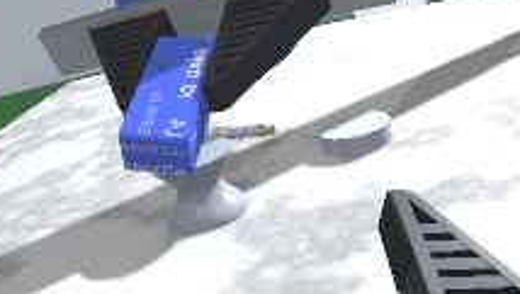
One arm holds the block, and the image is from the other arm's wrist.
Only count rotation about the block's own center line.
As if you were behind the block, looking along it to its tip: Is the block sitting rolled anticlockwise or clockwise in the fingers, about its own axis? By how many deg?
18° anticlockwise
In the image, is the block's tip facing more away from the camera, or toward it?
toward
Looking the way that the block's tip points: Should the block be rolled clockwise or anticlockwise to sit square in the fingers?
clockwise
